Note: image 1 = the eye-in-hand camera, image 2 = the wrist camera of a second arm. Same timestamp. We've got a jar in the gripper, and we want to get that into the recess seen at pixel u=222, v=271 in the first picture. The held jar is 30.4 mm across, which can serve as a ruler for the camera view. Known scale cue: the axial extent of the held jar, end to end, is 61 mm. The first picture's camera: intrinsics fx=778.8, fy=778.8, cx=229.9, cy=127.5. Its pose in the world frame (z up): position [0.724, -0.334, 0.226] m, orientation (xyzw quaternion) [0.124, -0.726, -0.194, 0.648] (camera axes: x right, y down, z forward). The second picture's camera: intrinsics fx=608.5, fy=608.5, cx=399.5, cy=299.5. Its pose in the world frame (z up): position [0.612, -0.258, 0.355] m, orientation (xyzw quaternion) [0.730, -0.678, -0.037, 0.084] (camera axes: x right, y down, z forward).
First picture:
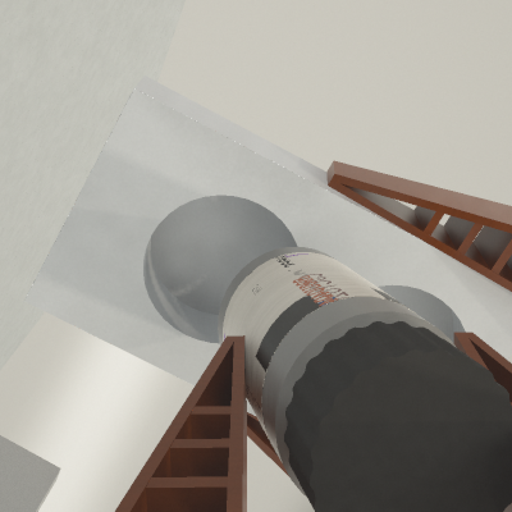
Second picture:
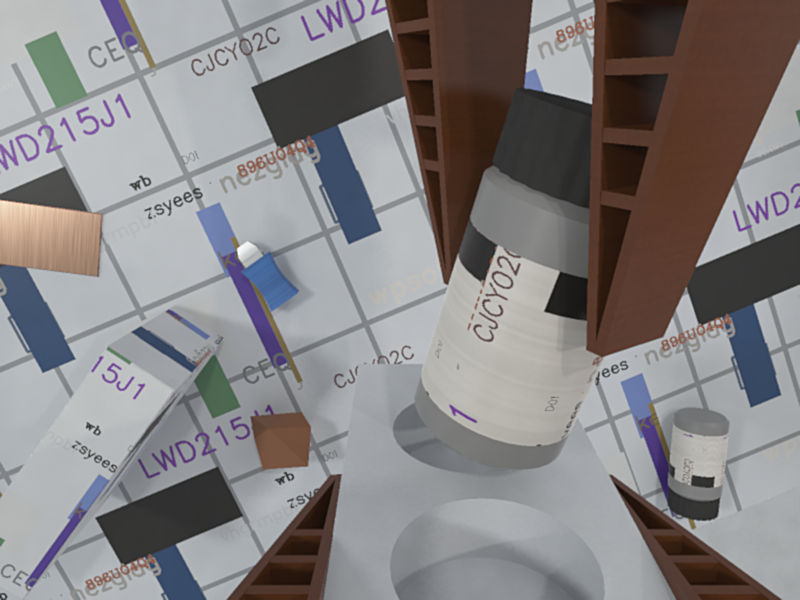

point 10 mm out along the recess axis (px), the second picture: (469, 389)
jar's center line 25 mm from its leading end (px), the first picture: (328, 361)
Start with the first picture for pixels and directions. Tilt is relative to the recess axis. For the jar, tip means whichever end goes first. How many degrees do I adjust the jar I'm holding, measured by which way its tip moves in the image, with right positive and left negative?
13°
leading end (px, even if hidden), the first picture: (289, 318)
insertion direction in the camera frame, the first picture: [0.02, -0.22, 0.98]
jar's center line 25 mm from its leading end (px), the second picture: (527, 314)
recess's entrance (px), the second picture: (467, 428)
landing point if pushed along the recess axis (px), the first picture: (287, 296)
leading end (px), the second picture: (485, 422)
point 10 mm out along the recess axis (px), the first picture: (220, 290)
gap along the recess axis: 0.0105 m
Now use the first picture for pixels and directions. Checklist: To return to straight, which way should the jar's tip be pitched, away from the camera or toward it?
The tip should be pitched 9° toward the camera.
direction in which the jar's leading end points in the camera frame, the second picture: [-0.24, 0.87, 0.42]
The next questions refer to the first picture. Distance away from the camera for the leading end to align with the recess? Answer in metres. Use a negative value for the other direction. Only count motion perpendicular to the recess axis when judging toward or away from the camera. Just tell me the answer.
-0.0061
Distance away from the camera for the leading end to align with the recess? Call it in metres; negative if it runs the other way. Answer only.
-0.0061
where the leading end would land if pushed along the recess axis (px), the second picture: (483, 467)
